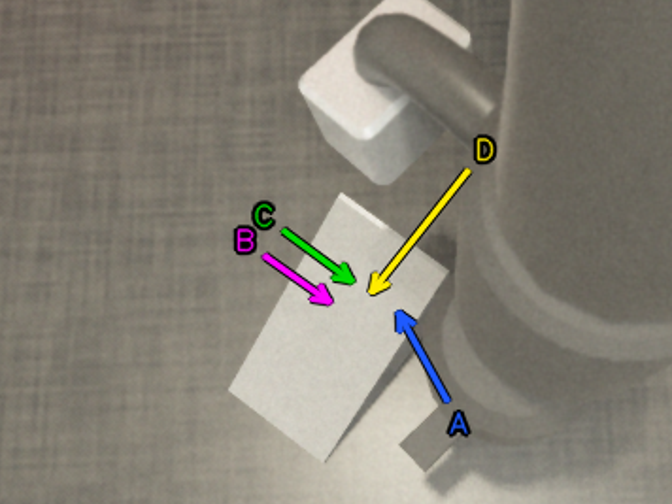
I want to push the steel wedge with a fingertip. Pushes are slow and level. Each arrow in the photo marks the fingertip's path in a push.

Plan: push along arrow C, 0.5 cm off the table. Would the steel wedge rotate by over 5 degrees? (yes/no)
yes
